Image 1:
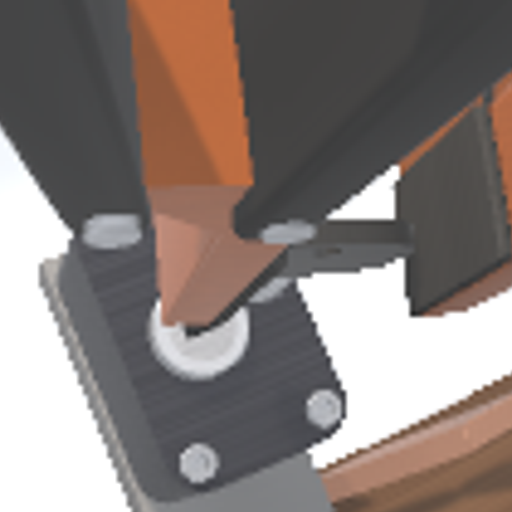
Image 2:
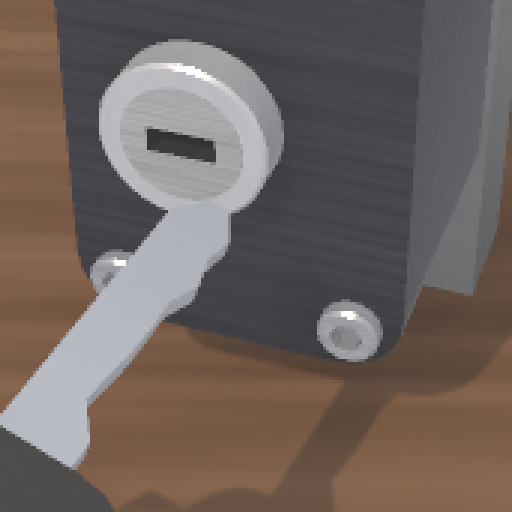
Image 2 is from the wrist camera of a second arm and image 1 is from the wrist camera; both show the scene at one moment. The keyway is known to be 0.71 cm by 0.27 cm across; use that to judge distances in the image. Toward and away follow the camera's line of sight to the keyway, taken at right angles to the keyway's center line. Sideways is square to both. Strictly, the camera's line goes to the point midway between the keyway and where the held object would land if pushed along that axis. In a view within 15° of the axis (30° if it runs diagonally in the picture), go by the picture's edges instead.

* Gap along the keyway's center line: 10 mm
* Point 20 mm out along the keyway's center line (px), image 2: [88, 270]
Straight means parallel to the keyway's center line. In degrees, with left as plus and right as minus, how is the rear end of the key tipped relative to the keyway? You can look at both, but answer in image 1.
+4°
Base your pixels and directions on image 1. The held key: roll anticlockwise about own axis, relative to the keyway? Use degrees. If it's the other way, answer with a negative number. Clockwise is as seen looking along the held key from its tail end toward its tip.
-20
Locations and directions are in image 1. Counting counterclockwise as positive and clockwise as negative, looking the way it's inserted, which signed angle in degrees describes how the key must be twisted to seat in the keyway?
20°
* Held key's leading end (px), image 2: [216, 213]
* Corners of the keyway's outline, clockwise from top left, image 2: [145, 126], [214, 140], [215, 163], [147, 149]
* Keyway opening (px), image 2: [180, 145]
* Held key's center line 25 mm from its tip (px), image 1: [283, 272]
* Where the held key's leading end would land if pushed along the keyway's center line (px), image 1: [238, 308]
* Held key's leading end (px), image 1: [251, 295]
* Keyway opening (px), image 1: [202, 325]
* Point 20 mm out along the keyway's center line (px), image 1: [228, 298]
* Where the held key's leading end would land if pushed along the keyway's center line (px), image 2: [253, 156]
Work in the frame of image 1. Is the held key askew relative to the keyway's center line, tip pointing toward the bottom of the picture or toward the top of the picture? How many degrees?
6° up
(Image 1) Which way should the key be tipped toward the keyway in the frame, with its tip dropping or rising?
dropping
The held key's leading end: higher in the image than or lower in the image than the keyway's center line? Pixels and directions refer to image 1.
Higher
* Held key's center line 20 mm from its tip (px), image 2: [99, 364]
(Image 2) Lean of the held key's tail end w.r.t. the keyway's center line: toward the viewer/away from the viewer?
Away
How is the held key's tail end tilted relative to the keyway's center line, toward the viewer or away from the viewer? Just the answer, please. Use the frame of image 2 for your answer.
Away
